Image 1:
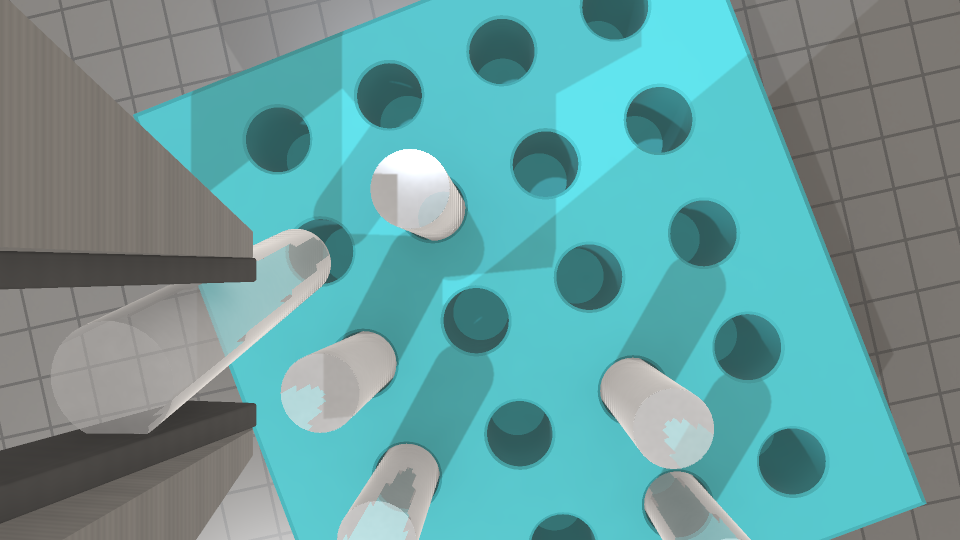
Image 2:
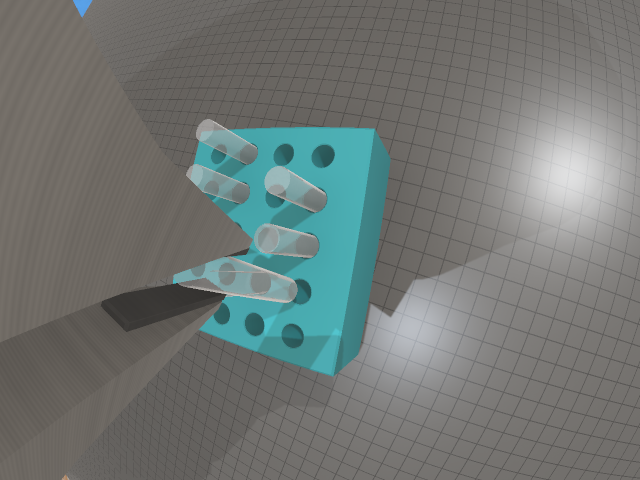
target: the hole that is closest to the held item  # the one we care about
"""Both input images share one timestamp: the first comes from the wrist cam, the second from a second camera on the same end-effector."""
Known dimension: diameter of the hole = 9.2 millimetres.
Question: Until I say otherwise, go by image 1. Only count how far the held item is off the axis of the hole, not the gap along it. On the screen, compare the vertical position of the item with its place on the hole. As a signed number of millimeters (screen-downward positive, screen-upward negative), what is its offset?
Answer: +1 mm

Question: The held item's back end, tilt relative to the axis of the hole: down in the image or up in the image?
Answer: down

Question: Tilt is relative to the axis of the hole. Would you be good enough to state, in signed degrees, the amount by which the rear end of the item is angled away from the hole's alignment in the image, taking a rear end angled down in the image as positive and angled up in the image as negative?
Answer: +10°

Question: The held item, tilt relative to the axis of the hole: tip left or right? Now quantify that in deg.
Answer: right, 1°

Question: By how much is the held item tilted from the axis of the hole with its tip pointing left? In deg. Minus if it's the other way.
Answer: -1

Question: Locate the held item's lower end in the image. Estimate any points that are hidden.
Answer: (299, 261)

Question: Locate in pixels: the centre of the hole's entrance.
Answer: (320, 251)

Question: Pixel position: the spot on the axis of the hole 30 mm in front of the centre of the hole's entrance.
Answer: (258, 245)

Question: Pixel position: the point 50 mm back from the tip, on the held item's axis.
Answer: (119, 377)

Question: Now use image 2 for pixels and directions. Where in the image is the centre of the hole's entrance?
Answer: (299, 291)

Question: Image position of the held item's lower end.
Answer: (286, 290)

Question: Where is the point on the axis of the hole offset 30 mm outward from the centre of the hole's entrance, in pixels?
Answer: (253, 297)

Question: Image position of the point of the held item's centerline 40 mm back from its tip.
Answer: (219, 273)

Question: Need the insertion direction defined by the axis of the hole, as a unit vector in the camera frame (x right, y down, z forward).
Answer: [0.37, 0.09, 0.92]

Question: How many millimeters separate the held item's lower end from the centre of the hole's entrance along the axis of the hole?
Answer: 12 mm

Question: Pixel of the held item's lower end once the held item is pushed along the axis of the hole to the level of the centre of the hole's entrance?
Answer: (301, 288)

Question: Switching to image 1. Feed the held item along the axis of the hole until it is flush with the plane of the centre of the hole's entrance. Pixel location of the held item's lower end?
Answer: (319, 262)

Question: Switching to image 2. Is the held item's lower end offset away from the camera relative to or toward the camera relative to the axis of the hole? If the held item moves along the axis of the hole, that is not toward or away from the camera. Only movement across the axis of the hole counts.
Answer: toward

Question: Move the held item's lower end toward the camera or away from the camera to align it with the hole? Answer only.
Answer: away
